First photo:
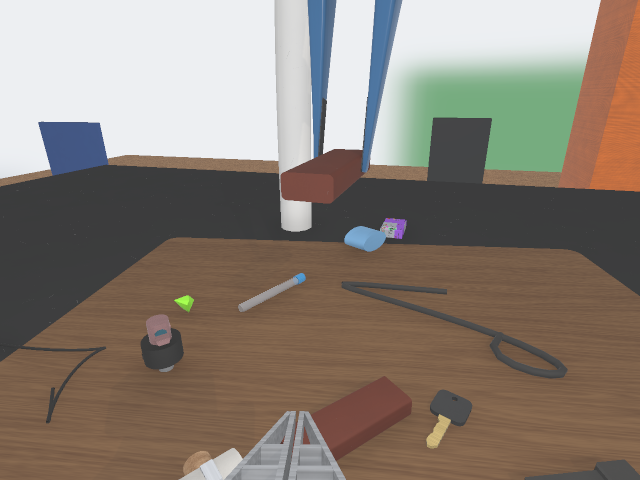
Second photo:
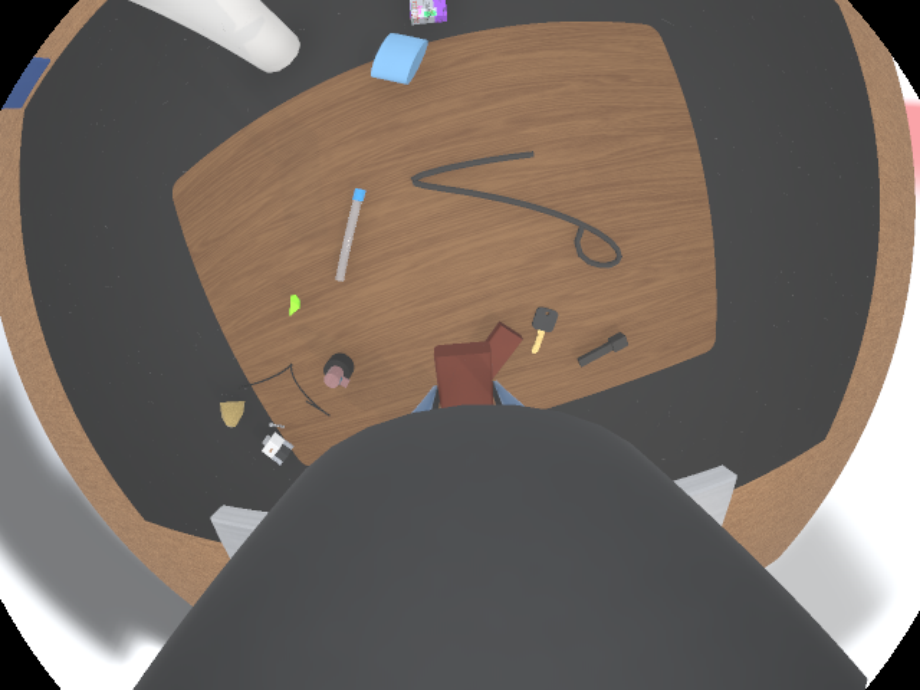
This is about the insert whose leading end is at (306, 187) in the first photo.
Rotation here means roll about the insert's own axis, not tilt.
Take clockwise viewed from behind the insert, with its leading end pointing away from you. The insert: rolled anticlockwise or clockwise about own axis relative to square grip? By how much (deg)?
0°
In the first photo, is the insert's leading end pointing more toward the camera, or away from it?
Toward
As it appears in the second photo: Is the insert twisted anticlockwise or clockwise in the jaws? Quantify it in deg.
0°
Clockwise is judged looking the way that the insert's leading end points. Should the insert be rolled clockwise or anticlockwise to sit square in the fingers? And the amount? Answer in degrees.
0°
